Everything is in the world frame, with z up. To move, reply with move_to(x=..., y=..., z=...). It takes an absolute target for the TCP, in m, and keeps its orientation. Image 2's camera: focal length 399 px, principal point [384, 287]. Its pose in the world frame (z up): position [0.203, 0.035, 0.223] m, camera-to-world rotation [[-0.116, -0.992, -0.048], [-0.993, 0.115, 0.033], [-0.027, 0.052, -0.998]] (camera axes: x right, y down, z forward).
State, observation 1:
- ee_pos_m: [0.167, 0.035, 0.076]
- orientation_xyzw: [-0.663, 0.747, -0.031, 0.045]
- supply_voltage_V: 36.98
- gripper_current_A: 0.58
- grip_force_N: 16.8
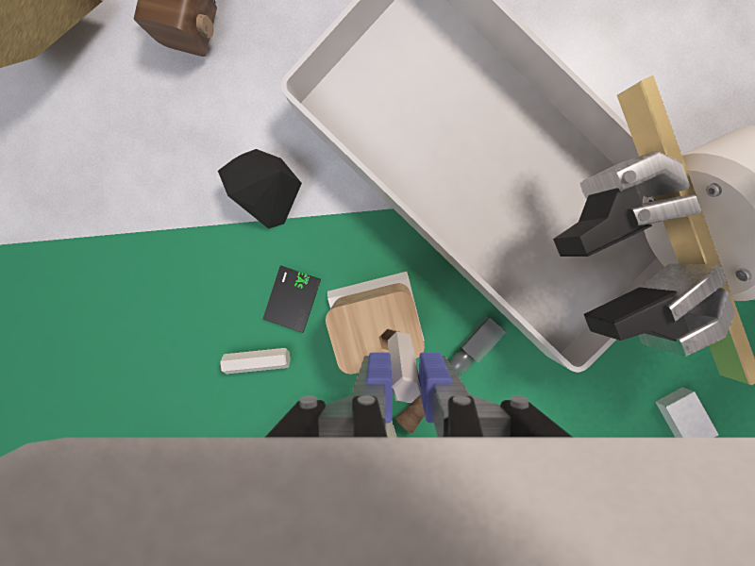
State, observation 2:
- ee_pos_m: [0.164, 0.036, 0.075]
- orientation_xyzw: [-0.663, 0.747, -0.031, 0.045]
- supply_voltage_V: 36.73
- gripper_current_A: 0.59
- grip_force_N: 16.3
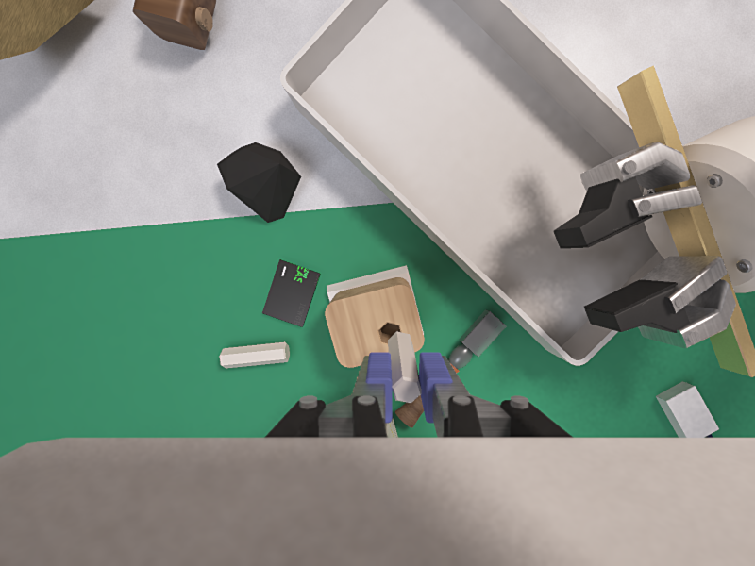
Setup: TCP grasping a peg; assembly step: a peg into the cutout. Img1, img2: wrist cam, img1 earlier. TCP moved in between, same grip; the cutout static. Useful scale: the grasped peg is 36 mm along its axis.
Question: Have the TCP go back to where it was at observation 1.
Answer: move_to(x=0.167, y=0.035, z=0.076)
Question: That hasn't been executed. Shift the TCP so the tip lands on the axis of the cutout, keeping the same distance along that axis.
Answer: move_to(x=0.162, y=0.040, z=0.075)
